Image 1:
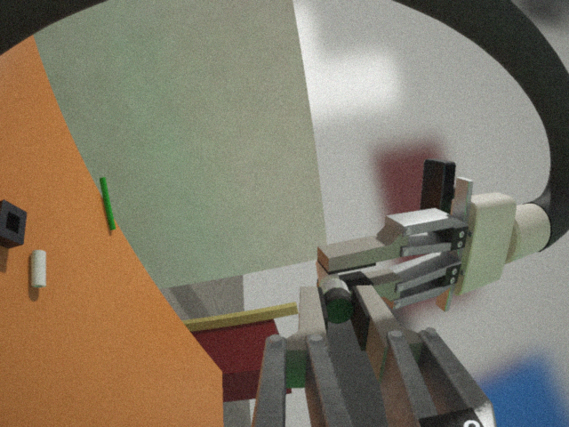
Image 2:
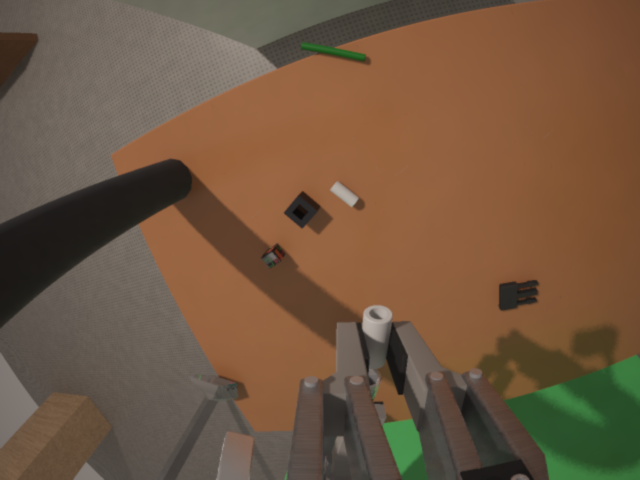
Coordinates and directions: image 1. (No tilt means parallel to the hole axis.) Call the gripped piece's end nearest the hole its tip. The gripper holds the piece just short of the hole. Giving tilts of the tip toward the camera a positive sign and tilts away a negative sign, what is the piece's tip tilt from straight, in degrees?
-7°
